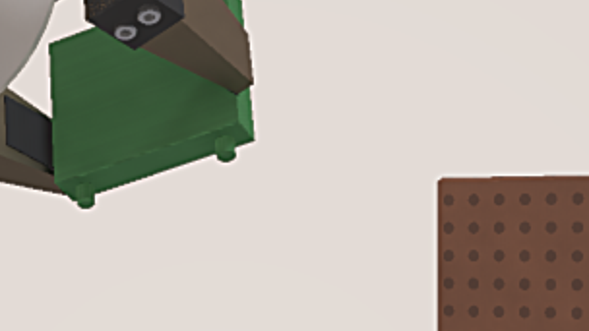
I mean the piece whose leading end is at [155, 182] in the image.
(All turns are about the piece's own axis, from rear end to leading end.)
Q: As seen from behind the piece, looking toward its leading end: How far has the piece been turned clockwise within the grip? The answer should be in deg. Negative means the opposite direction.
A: -16.7
